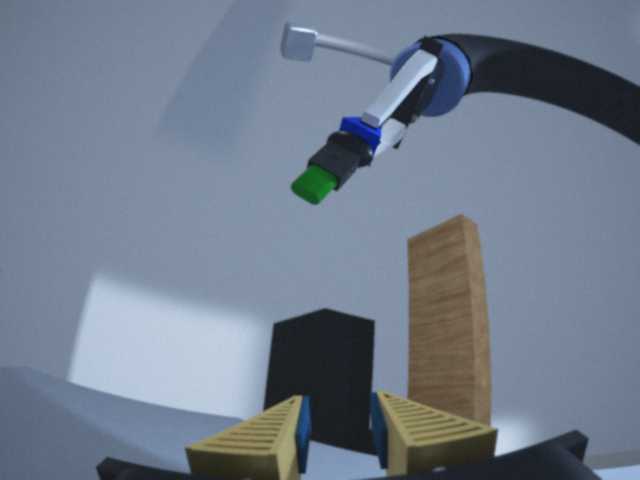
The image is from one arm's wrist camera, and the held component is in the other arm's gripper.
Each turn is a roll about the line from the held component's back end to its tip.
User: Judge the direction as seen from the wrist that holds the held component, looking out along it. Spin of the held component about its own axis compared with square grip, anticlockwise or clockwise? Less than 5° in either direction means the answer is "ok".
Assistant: ok
